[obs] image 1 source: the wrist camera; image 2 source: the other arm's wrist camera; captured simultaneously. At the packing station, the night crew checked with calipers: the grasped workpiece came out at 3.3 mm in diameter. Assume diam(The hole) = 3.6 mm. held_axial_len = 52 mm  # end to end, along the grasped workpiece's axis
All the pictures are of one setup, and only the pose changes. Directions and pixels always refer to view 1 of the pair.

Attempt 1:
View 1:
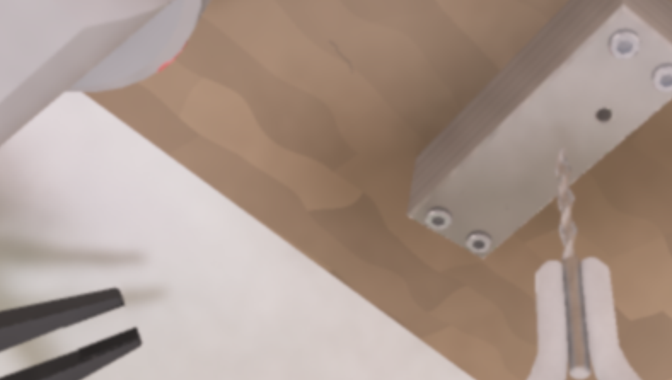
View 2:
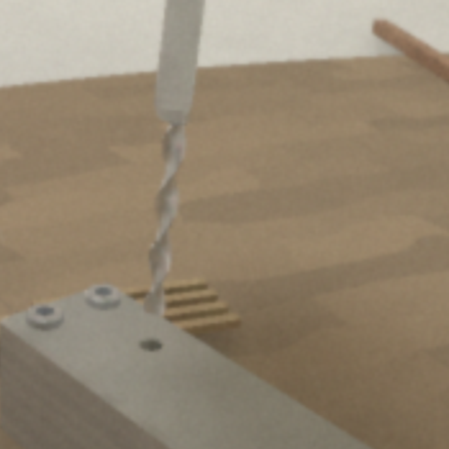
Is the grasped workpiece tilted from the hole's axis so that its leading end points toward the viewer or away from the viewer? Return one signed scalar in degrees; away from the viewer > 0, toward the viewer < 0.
-2.6

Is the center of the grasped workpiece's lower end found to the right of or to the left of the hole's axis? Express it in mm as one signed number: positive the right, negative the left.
-9

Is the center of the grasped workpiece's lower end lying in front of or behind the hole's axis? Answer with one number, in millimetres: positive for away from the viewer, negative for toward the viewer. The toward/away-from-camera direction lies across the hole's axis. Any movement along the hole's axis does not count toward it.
0

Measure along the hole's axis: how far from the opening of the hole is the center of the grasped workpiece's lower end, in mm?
11 mm

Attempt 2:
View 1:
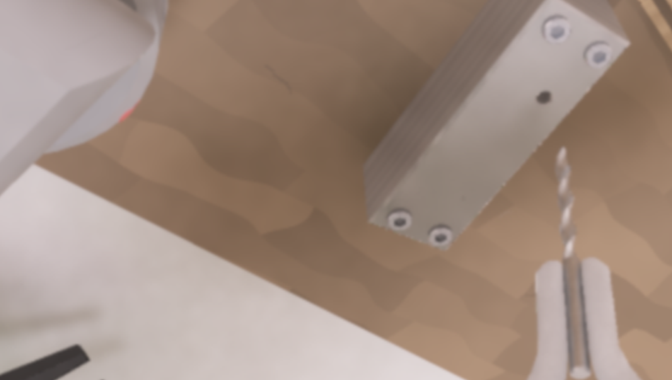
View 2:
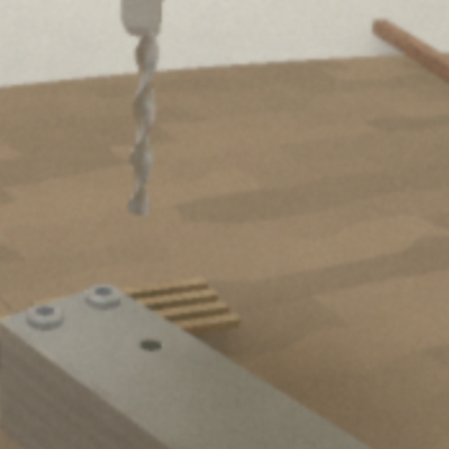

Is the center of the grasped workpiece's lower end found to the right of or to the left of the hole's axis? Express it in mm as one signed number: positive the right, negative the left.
0

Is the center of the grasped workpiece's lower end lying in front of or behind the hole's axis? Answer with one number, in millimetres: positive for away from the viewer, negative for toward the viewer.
-3

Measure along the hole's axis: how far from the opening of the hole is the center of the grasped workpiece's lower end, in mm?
23 mm

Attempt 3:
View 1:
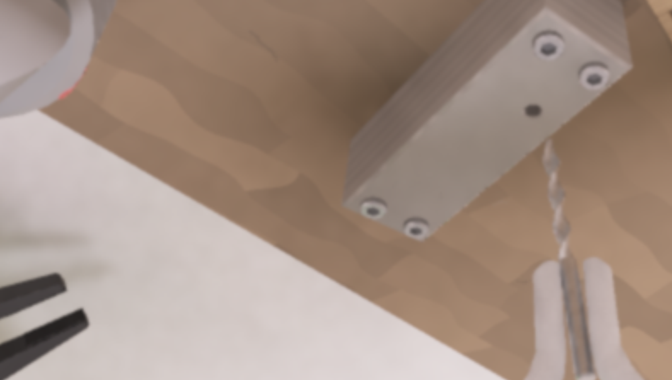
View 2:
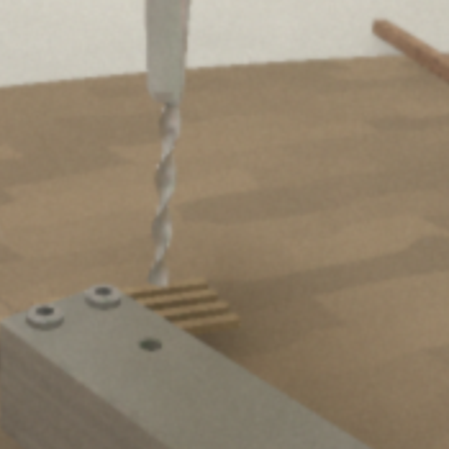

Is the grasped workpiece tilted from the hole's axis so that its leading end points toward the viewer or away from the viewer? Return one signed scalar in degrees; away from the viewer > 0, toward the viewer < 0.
+0.1

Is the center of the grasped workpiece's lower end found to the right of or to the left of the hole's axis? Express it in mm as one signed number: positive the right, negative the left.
+3

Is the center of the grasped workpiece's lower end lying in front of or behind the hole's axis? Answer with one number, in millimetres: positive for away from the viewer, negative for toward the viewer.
0

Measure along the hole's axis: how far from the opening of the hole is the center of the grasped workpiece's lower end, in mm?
9 mm

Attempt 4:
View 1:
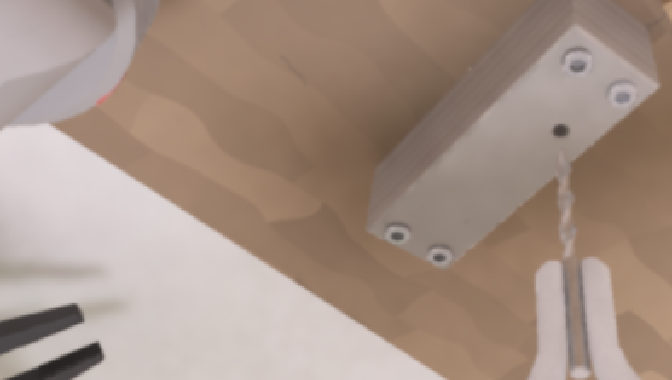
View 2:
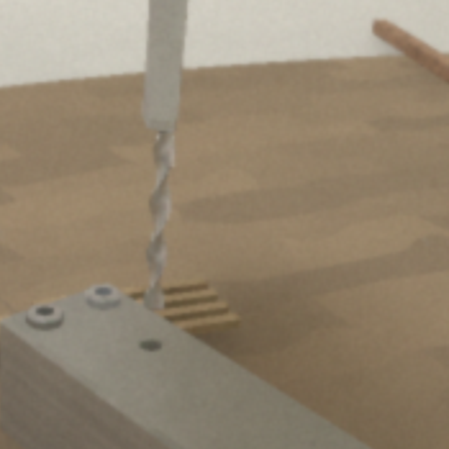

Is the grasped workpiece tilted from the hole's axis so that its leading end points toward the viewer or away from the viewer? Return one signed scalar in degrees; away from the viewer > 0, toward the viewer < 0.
0.0

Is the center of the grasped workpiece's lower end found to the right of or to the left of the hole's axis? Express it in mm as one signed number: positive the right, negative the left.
0

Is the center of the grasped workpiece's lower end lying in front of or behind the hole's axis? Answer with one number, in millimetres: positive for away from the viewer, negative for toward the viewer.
0

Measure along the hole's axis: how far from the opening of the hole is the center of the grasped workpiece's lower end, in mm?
7 mm

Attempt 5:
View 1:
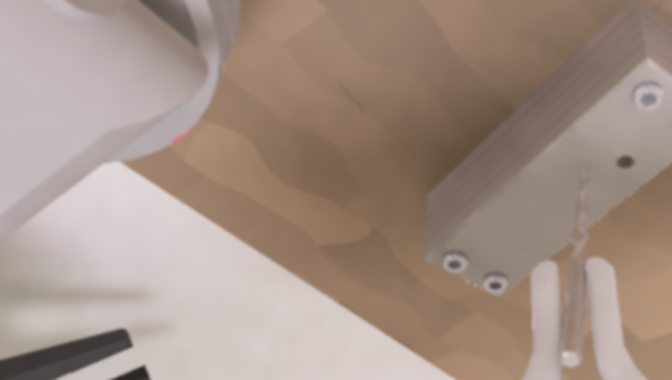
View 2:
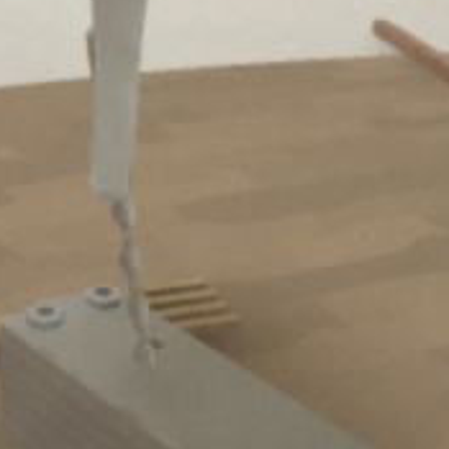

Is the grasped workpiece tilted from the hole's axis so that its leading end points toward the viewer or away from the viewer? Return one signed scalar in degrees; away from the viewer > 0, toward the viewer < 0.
+9.7

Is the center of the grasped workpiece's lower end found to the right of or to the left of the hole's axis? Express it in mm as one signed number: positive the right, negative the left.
-8

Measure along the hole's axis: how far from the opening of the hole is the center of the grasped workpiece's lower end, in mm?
2 mm

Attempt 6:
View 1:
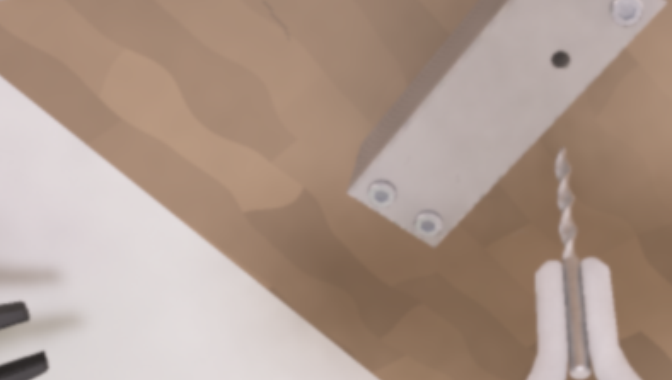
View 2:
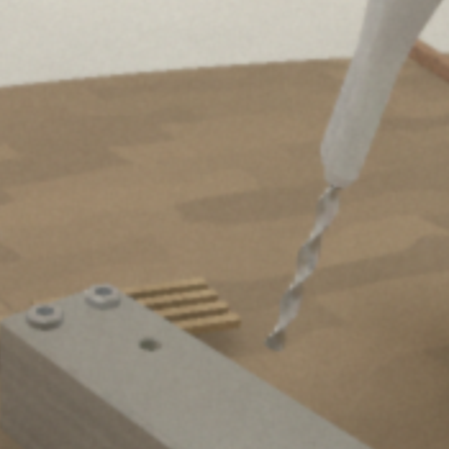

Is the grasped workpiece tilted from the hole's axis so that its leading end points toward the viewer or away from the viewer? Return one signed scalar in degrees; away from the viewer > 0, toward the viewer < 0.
-11.5

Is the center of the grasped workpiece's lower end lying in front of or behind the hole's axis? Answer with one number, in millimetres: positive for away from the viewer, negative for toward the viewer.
+19

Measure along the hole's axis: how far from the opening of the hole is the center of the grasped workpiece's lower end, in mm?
2 mm
